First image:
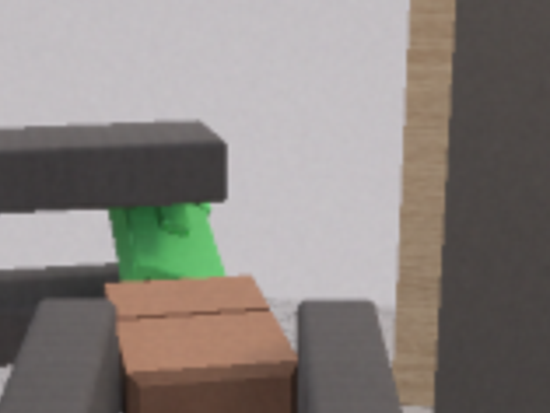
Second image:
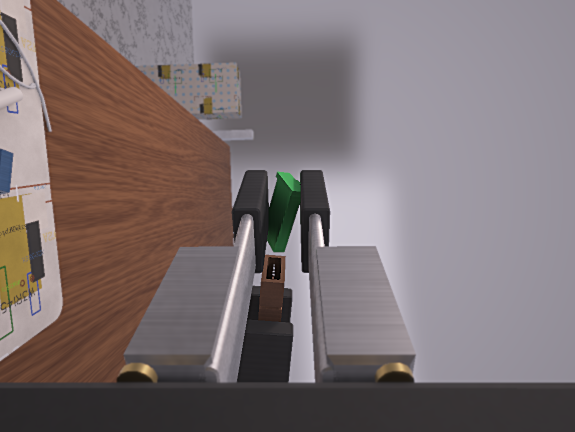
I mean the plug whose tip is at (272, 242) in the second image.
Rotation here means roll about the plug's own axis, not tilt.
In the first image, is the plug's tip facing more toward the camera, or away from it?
Toward

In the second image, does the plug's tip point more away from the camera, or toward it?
Away

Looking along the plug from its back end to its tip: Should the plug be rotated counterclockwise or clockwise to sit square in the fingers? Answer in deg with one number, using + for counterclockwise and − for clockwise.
-23

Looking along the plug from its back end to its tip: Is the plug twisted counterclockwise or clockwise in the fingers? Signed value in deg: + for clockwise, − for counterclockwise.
-23

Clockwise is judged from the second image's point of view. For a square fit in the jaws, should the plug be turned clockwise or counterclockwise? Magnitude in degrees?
23° clockwise
